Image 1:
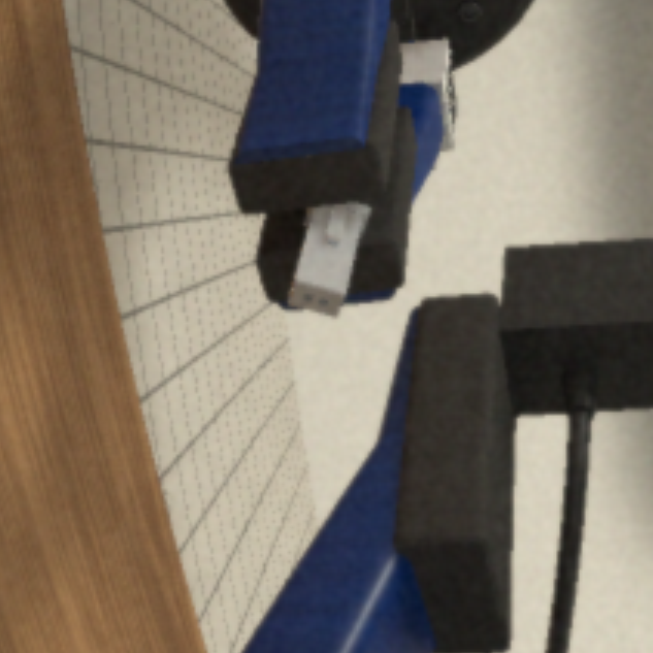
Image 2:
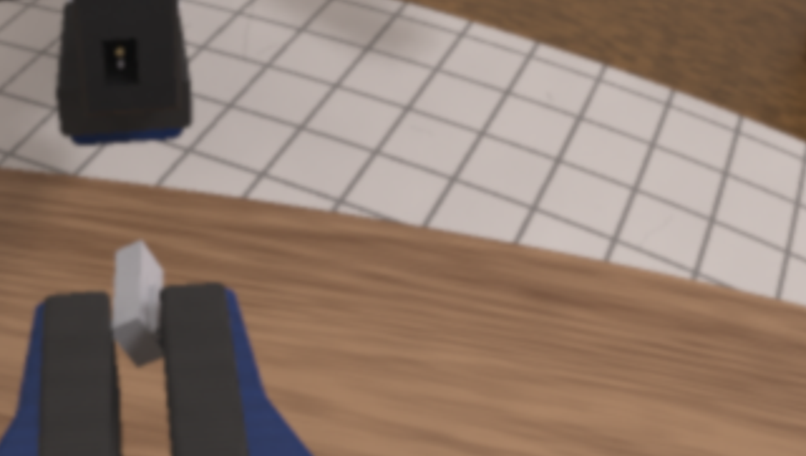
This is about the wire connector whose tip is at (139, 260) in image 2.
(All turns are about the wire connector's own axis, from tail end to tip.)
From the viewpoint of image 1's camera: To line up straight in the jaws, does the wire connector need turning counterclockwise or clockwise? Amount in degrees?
26 degrees counterclockwise
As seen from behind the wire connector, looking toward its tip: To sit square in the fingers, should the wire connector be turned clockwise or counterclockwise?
clockwise
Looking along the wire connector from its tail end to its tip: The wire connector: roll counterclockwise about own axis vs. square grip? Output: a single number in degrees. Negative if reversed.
26
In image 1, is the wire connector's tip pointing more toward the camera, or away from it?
toward
